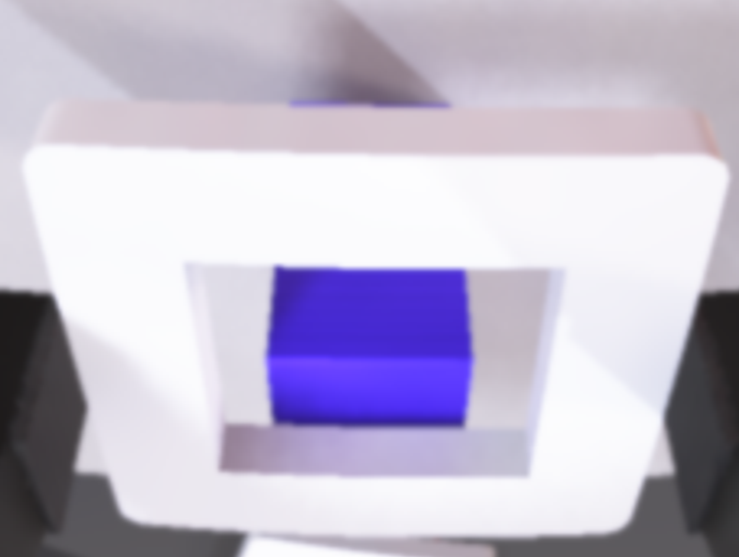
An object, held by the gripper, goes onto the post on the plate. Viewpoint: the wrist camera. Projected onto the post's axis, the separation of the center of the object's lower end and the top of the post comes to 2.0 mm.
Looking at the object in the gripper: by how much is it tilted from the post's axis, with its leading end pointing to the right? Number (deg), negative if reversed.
1
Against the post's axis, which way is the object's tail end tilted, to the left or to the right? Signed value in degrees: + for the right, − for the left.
-1
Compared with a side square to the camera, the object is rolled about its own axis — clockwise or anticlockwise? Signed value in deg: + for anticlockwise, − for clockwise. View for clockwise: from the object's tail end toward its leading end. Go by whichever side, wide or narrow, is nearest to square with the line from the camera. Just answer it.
1
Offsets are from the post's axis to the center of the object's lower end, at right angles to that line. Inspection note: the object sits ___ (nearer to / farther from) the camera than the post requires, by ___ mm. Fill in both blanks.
Nearer to, 16.6 mm
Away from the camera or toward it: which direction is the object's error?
Toward the camera.
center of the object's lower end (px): [375, 332]
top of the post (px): [368, 419]
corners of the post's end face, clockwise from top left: [265, 357], [473, 359], [460, 470], [276, 469]
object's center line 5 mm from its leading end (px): [374, 374]
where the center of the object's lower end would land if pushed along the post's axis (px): [375, 315]
